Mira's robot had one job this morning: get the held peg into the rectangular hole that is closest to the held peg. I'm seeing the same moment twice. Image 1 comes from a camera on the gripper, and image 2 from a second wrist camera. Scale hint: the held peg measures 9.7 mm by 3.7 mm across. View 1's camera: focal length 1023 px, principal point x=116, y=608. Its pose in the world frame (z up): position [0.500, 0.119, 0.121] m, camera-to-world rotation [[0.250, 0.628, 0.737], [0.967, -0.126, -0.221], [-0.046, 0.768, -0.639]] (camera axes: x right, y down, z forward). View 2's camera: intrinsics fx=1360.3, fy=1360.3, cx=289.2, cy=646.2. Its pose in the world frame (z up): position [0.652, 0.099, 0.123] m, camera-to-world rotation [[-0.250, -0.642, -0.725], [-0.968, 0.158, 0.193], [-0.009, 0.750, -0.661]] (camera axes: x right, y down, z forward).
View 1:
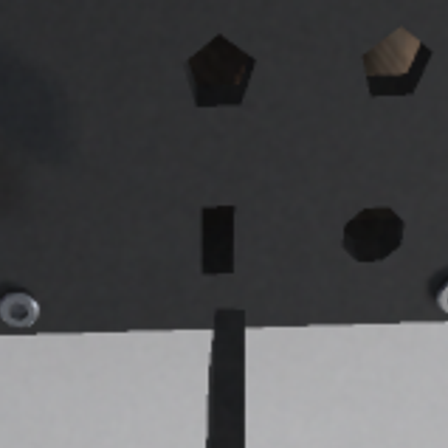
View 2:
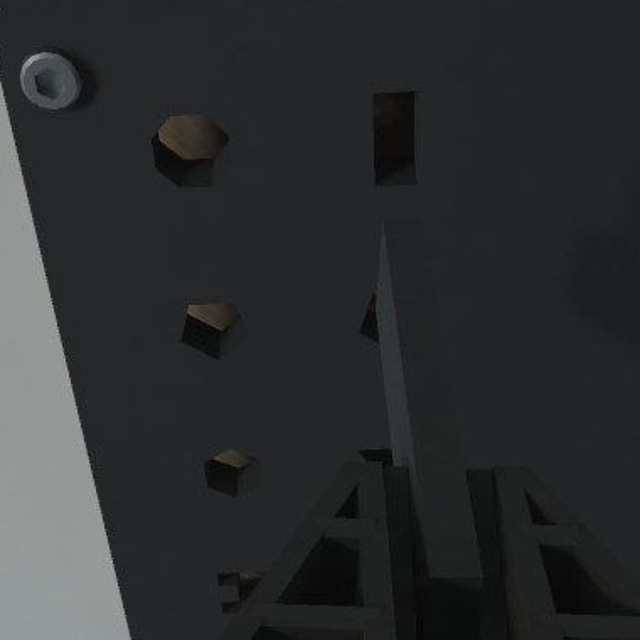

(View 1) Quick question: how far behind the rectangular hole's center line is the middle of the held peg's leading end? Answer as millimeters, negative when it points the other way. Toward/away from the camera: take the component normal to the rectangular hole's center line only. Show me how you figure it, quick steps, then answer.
View 1: tip at x=226, y=340, rectangular hole at x=217, y=241
View 2: tip at x=398, y=264, rectangular hole at x=395, y=140
Let g be the gap along the axis, d the offset away from view 1's camera, and s the offset to the right in view 1
s ≈ 0.7 mm
In view 1 it looks 12.2 mm out along the axis: 0.51 g + 0.86 d = 12.2
In view 2 it looks 11.1 mm out along the axis: 0.48 g - 0.88 d - 0.02 s = 11.1
Solving: g = 23.6 mm, d = 0.2 mm
=> +0.2

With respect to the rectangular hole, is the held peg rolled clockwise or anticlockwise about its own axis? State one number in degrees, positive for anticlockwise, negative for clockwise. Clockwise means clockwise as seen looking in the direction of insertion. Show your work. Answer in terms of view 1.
Across its tip, its midline runs from x=212, y=339 to x=240, y=341
Matched to the rectangular hole, that would run from x=211, y=341 to x=240, y=340
So it's rolled about 5° clockwise
=> -5

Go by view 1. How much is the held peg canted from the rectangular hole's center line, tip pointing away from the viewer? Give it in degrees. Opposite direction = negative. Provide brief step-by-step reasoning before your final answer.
If it were straight, the held peg would be seen about 36° from end-on
It's seen about 37° from end-on
Its rear end leans 37 - 36 = 1° away from the viewer, so its tip points toward the viewer
=> -1

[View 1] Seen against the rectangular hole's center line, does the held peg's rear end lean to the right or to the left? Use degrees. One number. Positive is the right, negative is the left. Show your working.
Tip at x=226, y=340
10 mm back along its center line: x=225, y=391
If it were straight, that would be at x=228, y=389
The difference has a component of 2.7 px to the left
At about 8.22 px/mm, that's 2.7 / 8.22 = 0.3 mm
Its rear end leans asin(0.3 / 10) = 2° that way, so its tip points to the right
=> -2
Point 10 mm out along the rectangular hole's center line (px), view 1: x=219, y=280
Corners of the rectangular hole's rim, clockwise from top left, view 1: x=201, y=207, x=234, y=205, x=233, y=273, x=201, y=274
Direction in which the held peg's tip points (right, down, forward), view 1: [0.08, -0.78, 0.62]
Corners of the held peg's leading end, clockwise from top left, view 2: x=382, y=217, x=422, y=218, x=413, y=308, x=375, y=307
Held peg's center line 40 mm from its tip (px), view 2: x=438, y=552
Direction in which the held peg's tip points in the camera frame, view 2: [-0.02, -0.73, 0.68]
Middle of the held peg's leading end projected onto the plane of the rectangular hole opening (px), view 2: x=388, y=139
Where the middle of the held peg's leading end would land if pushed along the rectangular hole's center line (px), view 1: x=222, y=241
